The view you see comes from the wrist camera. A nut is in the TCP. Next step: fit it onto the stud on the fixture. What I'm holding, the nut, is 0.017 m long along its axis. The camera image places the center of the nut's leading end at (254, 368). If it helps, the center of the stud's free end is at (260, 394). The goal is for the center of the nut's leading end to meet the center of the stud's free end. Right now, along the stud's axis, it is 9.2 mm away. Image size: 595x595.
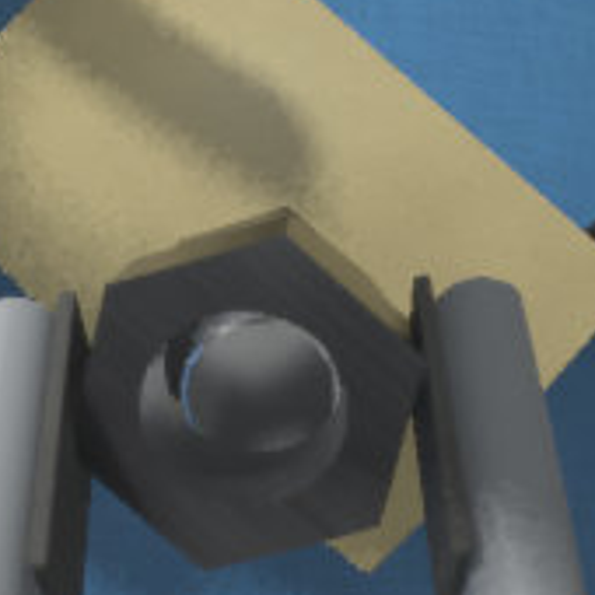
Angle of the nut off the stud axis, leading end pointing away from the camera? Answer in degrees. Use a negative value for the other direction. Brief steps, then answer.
If it were straight, the nut would be seen about 15° from end-on
It's seen about 15° from end-on
Its tail end leans 15 - 15 = 0°
=> 0
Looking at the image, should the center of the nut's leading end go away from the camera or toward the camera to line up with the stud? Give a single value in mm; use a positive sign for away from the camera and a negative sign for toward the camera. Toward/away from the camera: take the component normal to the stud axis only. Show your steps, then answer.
Leading end at (254, 368), stud at (260, 394)
Gap along the axis ≈ 9.2 mm
Pushed straight on, it lands at (256, 349)
Its miss has a component of 45.0 px toward the camera
Scale that way ≈ 7.77 px/mm
Offset = 45.0 / 7.77 = 5.8 mm
=> 5.8
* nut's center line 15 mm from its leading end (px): (245, 405)
